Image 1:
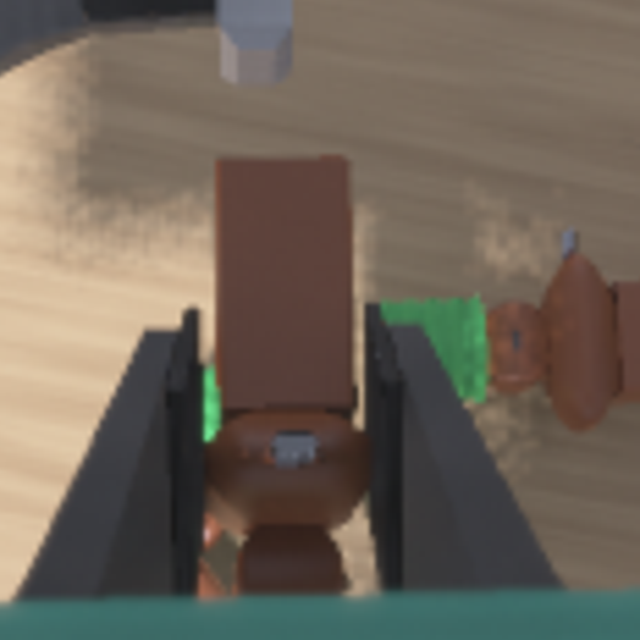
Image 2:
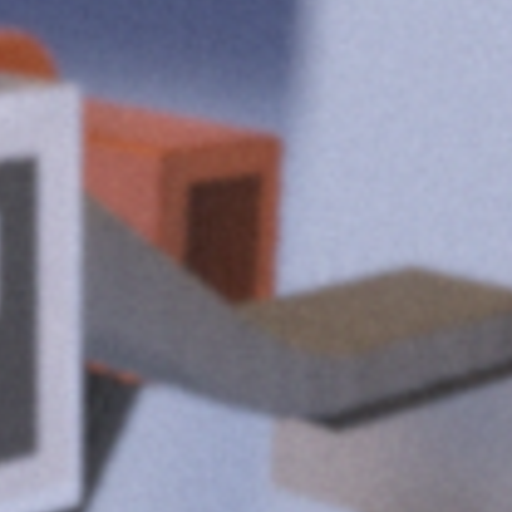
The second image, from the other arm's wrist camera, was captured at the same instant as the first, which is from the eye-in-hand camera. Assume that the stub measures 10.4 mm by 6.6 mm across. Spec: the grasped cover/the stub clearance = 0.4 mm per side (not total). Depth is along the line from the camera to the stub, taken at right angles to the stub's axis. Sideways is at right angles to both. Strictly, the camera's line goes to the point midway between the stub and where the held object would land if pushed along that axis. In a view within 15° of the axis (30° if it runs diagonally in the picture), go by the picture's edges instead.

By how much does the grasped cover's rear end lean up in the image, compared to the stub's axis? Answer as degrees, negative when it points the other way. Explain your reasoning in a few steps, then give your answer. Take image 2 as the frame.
Leading end at [221, 257]
10 mm back along its center line: [123, 232]
If it were straight, that would be at [123, 237]
The difference has a component of 5.1 px up in the image
At about 14.25 px/mm, that's 5.1 / 14.25 = 0.4 mm
Its rear end leans asin(0.4 / 10) = 2° that way, so its leading end points down in the image
Final answer: +2
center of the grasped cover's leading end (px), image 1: [279, 186]
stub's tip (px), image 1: [256, 68]
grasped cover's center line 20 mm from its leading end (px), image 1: [283, 394]
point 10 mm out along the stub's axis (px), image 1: [258, 170]
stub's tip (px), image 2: [289, 388]
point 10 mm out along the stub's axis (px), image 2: [182, 361]
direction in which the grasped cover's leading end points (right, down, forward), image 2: [0.79, 0.04, -0.61]
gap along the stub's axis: 8.7 mm
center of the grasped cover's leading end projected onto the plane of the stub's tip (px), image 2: [315, 276]
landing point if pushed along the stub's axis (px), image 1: [277, 100]

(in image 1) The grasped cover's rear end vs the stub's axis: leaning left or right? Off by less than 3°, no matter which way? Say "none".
none
